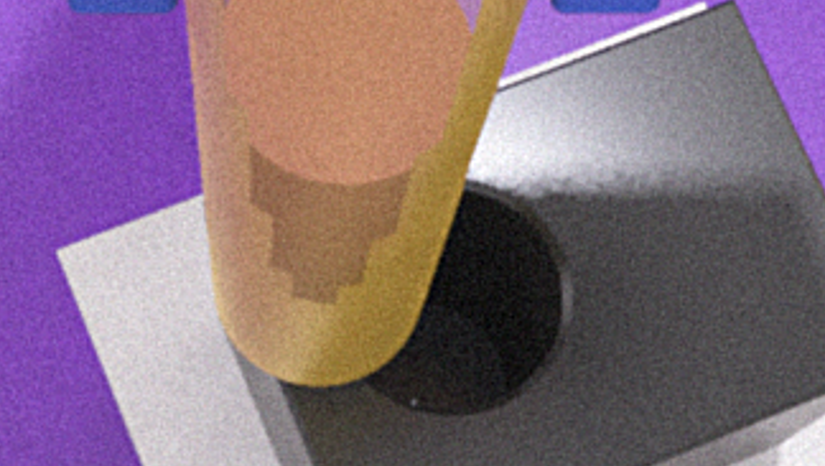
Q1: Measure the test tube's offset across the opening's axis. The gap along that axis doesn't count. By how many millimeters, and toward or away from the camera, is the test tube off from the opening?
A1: 4 mm toward the camera.
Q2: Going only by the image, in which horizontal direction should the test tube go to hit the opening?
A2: Rightward
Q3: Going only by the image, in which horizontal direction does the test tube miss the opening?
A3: Leftward
